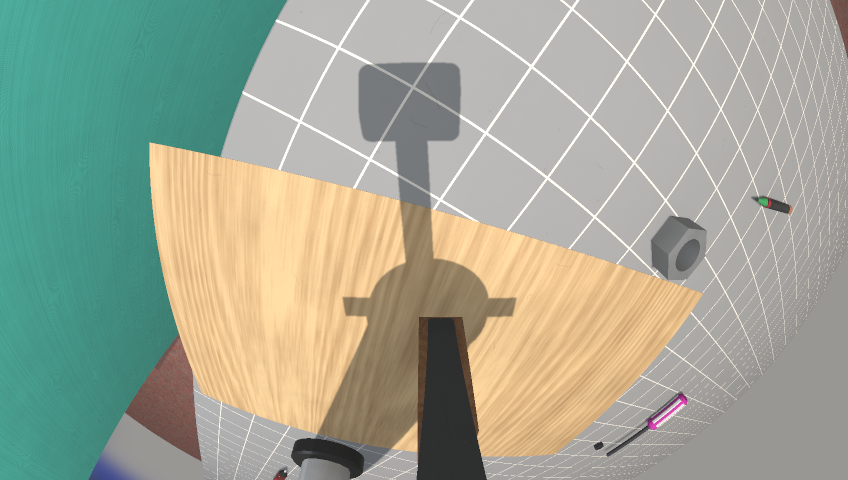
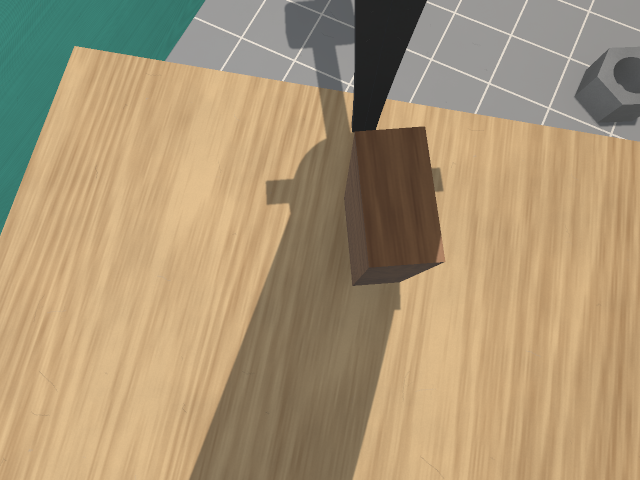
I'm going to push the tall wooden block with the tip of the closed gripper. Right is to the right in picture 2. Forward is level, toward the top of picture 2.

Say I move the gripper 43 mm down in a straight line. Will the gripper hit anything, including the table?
Yes
